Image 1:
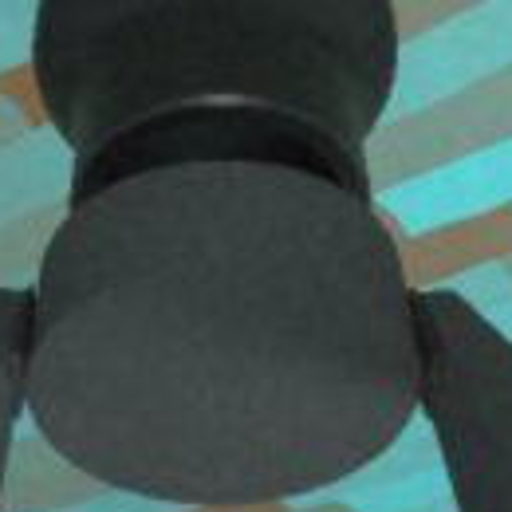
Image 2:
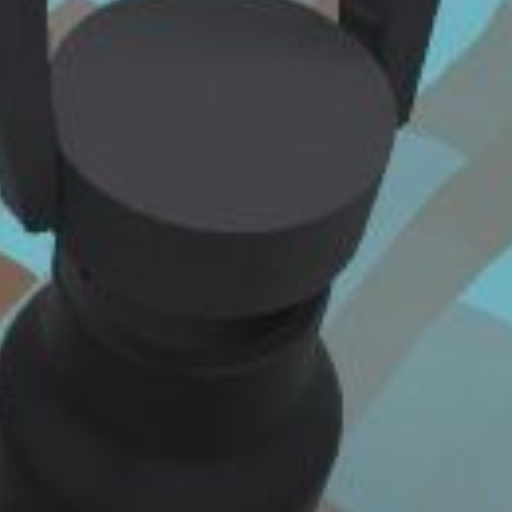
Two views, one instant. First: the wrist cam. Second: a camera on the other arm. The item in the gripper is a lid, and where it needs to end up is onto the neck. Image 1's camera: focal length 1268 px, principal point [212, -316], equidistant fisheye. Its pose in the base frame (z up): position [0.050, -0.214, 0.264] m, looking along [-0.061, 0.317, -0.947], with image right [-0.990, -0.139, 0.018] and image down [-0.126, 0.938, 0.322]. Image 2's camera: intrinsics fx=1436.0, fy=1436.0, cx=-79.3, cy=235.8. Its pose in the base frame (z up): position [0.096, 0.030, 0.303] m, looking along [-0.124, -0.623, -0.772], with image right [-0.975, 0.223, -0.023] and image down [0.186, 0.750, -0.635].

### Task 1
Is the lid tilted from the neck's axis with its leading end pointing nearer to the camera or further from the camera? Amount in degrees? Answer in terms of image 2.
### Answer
Further, 0.1 degrees
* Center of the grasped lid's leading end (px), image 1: [220, 292]
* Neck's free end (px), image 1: [220, 216]
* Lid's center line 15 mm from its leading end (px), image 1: [223, 379]
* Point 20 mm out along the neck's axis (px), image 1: [224, 320]
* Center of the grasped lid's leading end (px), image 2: [200, 188]
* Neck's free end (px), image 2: [191, 257]
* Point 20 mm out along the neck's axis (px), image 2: [209, 169]
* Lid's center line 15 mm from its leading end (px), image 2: [214, 115]
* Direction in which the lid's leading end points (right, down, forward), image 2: [0.02, 0.63, 0.77]
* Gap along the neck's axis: 15.5 mm
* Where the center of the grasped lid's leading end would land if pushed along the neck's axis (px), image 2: [187, 256]
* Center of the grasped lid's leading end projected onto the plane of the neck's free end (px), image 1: [218, 213]
